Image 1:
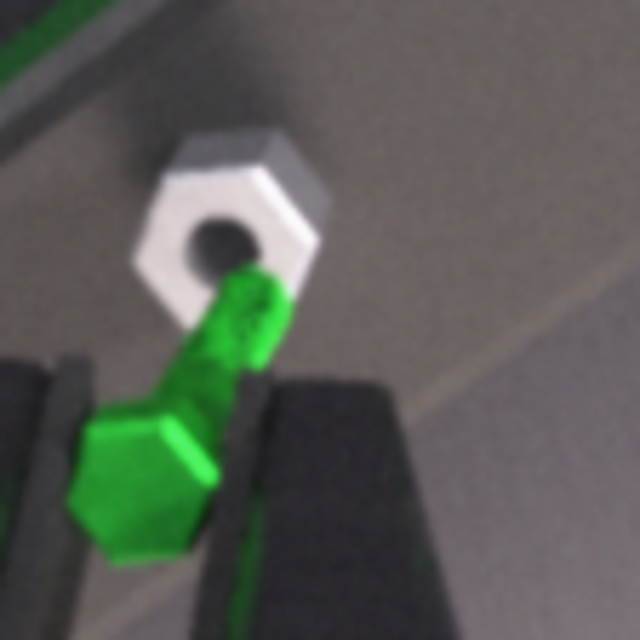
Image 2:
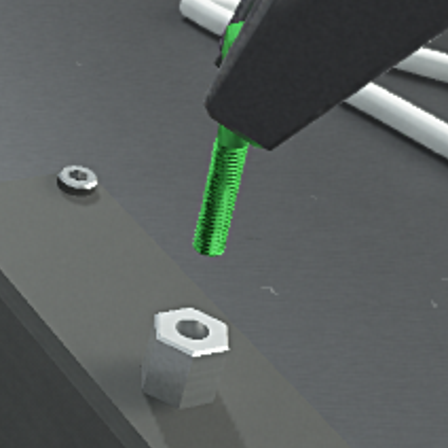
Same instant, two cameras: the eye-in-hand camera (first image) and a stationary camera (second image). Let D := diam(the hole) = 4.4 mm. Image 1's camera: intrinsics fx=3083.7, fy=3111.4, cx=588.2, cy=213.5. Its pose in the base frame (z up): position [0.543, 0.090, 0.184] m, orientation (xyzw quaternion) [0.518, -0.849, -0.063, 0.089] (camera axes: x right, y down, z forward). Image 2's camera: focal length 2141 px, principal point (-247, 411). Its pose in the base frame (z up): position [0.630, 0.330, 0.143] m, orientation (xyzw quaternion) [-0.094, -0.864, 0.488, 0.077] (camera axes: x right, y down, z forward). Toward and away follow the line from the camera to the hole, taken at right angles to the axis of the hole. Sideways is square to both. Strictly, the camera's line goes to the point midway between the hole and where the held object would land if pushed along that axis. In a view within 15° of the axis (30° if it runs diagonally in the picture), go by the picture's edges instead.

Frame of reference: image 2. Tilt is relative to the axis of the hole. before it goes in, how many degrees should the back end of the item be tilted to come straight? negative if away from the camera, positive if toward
-2°

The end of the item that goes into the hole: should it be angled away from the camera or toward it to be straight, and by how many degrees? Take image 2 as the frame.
Toward the camera, 2°

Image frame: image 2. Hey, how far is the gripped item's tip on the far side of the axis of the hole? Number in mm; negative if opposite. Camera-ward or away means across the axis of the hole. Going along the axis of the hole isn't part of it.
3.1

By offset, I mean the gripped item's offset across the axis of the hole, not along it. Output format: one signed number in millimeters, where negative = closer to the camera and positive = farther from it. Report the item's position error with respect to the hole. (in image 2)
3.1

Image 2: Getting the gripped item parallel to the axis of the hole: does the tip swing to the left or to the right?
left

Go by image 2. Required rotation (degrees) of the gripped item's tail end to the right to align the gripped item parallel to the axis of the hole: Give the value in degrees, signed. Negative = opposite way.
2

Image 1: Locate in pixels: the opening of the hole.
(222, 253)

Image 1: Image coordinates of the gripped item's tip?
(254, 302)

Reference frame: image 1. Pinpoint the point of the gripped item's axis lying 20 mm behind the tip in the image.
(183, 419)

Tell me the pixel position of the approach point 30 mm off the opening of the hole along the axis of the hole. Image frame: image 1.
(129, 446)

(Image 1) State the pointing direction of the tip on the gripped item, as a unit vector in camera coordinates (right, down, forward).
[0.06, -0.24, 0.97]

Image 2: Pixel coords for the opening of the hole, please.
(192, 329)

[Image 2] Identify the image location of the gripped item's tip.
(208, 248)

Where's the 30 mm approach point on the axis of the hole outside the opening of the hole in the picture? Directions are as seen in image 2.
(249, 125)

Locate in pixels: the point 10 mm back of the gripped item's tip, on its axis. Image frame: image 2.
(223, 180)

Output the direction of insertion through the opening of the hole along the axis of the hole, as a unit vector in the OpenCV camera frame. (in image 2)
[-0.10, 0.78, 0.62]

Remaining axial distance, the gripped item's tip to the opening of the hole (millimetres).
10.3 mm

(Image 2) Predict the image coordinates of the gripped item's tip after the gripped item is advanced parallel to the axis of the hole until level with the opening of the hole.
(189, 314)

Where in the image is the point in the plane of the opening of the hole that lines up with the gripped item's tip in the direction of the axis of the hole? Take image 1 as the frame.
(278, 244)

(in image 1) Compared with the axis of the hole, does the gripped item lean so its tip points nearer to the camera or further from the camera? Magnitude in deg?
2° further

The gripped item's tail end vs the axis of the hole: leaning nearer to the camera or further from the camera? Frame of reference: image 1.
nearer
